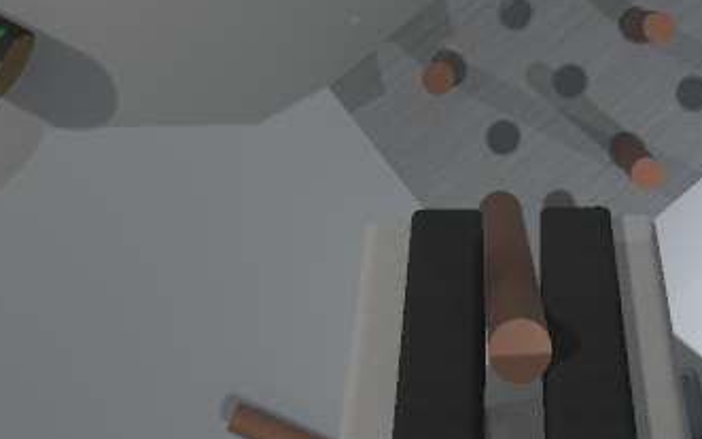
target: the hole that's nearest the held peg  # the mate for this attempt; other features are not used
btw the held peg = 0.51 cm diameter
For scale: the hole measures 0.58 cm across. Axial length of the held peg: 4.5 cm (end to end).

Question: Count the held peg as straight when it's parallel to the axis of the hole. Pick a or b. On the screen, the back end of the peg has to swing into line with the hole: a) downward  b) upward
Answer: b
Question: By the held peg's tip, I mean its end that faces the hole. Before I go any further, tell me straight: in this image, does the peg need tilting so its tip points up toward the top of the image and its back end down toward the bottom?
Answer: No
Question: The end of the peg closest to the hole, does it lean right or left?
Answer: It leans left.
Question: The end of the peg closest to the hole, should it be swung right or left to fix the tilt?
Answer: It should be swung right.
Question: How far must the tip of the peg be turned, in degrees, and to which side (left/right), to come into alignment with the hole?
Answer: 2 degrees, right
